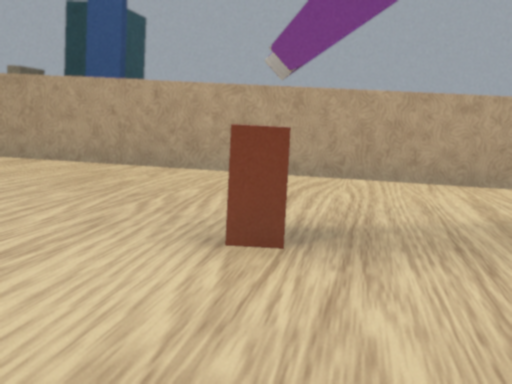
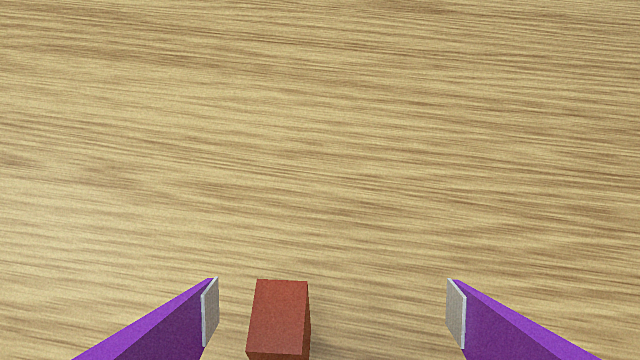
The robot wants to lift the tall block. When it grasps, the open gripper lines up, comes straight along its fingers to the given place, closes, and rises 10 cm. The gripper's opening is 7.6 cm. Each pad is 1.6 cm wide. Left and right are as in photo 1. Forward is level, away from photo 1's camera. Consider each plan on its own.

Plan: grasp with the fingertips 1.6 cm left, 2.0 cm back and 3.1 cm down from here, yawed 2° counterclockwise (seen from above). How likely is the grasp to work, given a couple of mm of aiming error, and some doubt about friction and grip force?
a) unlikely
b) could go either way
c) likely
b

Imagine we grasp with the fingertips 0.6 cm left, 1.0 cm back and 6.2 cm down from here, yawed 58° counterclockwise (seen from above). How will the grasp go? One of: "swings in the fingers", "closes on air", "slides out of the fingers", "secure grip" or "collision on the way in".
slides out of the fingers

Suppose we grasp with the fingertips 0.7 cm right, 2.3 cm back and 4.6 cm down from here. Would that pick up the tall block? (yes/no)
yes

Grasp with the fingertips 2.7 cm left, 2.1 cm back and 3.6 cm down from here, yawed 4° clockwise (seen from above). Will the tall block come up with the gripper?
Yes

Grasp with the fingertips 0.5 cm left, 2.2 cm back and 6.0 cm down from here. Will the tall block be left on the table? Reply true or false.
false

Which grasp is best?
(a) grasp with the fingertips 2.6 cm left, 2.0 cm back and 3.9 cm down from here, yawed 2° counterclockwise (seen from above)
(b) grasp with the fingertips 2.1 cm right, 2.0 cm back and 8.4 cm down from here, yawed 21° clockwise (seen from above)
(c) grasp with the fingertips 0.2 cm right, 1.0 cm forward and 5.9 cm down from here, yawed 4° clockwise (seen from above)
(a)

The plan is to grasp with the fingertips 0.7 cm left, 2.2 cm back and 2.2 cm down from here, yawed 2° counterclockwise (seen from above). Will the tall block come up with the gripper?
No.
